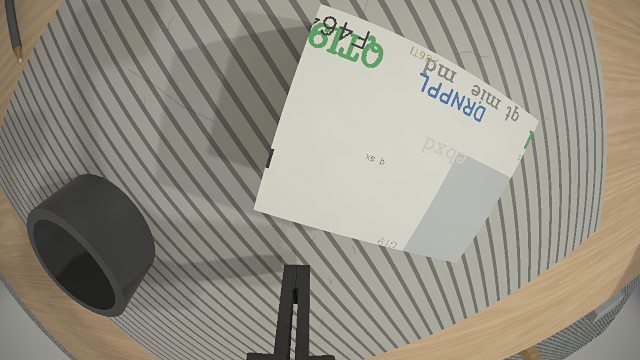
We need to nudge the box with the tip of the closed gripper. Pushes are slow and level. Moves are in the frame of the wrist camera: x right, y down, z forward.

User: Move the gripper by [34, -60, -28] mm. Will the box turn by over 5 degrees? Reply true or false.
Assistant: false
